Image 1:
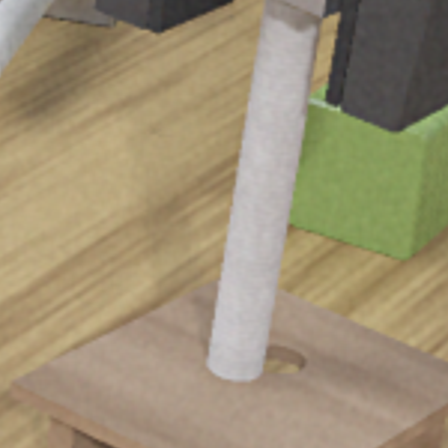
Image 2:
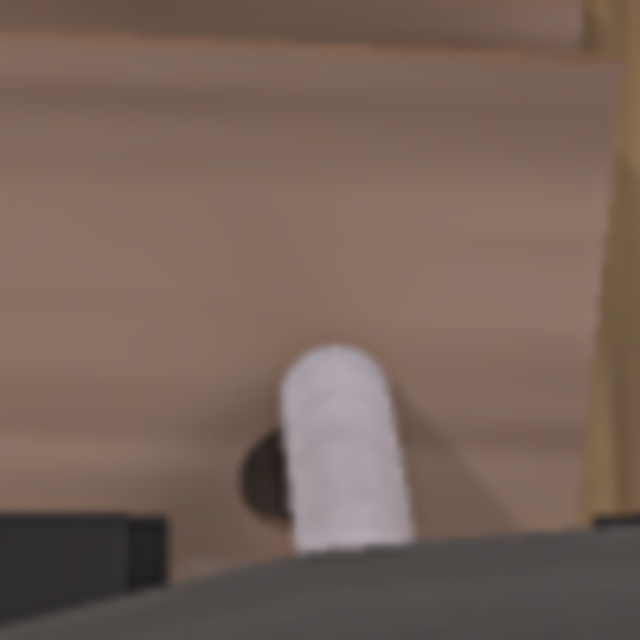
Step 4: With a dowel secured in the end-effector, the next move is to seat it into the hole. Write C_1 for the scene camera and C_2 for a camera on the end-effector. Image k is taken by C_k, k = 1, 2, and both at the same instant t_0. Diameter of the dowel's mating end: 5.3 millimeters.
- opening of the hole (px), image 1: (276, 359)
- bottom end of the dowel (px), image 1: (234, 366)
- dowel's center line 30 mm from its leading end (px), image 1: (282, 76)
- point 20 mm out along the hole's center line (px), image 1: (299, 168)
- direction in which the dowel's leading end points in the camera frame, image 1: [-0.15, 0.82, 0.55]
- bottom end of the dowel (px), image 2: (334, 397)
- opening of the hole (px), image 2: (296, 479)
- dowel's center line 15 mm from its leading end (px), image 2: (351, 513)
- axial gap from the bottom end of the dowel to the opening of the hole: 0.3 mm
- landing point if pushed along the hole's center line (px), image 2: (334, 395)
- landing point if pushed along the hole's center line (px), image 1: (234, 369)

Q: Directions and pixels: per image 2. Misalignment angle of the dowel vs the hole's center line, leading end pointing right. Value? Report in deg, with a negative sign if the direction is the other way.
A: 3

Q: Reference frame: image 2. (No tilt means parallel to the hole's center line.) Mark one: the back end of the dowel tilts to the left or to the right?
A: left

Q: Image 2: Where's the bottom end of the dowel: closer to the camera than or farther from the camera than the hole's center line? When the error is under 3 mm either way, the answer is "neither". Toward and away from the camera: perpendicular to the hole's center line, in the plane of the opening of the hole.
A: closer

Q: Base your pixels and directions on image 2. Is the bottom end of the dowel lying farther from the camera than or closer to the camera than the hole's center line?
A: closer
